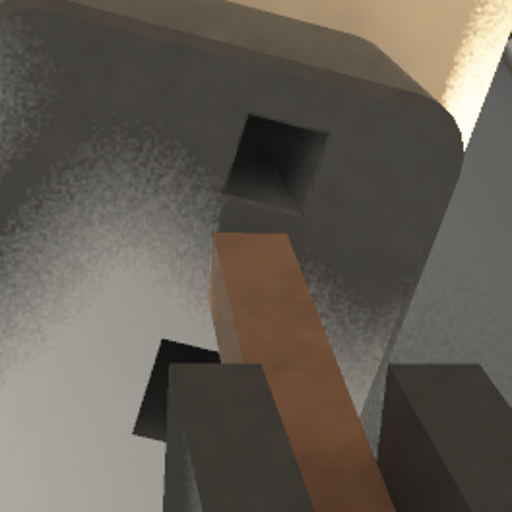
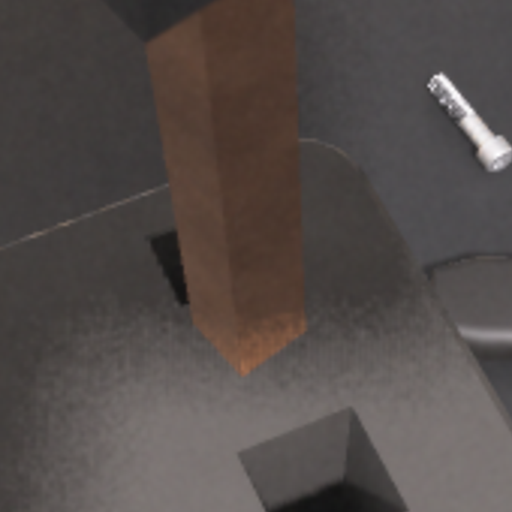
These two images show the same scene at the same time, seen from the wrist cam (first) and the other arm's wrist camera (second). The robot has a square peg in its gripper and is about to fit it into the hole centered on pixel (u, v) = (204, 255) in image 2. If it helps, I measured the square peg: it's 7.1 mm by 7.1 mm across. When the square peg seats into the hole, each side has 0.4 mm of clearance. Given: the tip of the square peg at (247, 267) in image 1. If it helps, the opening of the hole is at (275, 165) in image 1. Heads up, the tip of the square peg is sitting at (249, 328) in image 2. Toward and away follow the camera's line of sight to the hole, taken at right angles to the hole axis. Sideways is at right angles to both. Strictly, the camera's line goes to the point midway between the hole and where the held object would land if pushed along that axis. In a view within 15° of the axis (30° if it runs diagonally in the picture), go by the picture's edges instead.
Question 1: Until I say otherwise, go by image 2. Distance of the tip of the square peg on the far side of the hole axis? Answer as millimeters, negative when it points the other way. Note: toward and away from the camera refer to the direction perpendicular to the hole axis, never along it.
-9
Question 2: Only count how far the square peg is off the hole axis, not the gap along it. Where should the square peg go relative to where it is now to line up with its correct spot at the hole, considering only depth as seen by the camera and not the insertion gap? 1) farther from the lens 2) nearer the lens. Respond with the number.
1
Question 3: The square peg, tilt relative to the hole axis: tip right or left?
right
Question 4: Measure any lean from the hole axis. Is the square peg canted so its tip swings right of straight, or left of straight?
Right
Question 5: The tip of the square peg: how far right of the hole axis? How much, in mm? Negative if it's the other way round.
4
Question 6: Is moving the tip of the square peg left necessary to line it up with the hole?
yes
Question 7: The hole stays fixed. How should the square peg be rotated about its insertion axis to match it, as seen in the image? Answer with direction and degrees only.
clockwise 14.3 degrees
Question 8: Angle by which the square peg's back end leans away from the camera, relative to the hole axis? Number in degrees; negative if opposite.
-0.8
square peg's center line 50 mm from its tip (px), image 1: (311, 489)
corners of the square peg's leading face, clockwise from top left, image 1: (212, 232), (286, 232), (281, 302), (209, 301)
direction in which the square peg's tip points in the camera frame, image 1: [0.04, -0.43, 0.90]
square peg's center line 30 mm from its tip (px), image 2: (227, 119)
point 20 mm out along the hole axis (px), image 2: (195, 118)
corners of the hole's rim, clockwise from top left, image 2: (148, 238), (226, 208), (260, 273), (181, 304)
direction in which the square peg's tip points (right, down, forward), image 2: [0.08, 0.42, 0.90]
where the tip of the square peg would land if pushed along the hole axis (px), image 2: (249, 339)
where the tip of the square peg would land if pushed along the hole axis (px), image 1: (244, 261)
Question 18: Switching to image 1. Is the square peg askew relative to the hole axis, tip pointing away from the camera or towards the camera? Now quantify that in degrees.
away, 1.9 degrees
